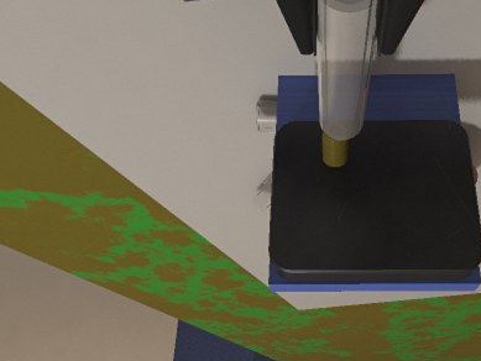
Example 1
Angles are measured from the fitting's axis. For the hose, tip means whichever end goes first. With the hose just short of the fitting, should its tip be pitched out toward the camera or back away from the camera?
Out toward the camera

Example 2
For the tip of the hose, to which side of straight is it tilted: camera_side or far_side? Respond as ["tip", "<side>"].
["tip", "far_side"]

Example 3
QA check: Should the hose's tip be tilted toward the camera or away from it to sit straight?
The tip should be tilted 11° toward the camera.

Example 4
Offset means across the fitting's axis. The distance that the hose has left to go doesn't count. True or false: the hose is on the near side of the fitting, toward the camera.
True

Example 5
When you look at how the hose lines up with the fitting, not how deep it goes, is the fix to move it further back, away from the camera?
Yes

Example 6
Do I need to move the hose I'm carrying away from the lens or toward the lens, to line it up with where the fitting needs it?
I need to move it away from the lens.

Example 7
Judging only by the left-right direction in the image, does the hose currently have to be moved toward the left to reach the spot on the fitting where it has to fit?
Yes

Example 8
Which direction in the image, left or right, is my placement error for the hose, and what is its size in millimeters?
Right, 1.9 mm
